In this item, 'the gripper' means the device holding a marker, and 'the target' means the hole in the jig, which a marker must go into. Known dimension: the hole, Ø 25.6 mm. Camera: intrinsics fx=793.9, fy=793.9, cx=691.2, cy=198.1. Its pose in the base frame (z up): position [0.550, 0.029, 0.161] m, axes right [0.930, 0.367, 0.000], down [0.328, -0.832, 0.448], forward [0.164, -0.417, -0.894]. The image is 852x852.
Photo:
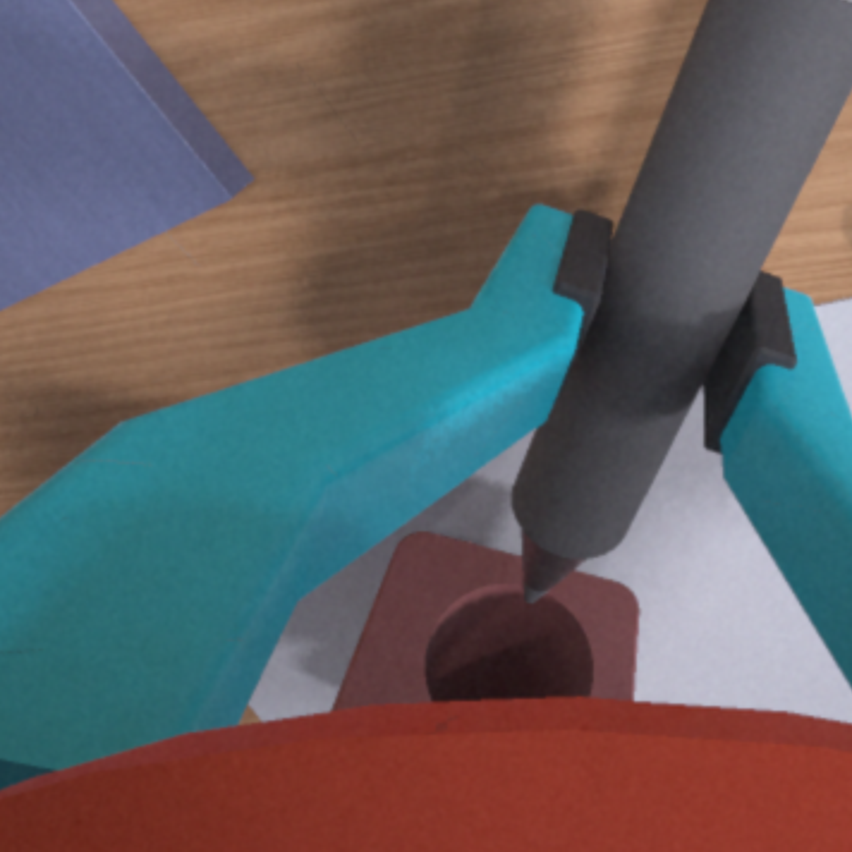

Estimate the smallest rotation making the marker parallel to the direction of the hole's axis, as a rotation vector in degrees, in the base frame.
[0, 0, 0]

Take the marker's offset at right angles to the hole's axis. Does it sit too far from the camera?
Yes.

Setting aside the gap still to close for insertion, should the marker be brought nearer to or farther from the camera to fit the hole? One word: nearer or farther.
nearer

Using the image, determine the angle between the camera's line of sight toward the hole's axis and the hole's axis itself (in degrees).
33 degrees

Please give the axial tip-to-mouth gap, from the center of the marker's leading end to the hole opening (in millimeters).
1.9 mm

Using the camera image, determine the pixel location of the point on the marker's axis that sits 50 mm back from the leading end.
(635,364)

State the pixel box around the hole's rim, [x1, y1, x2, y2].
[425, 584, 593, 754]

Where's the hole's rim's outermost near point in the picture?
(474,746)

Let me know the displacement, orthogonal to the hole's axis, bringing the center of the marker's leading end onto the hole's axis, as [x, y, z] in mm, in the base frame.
[-0.4, 0.0, 9.4]

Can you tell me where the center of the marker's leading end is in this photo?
(529,598)

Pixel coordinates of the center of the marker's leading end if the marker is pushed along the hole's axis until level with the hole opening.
(526,605)

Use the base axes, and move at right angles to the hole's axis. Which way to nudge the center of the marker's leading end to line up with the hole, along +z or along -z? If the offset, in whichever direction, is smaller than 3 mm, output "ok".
+z

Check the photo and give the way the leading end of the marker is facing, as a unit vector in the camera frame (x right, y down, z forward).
[-0.37, 0.83, 0.42]
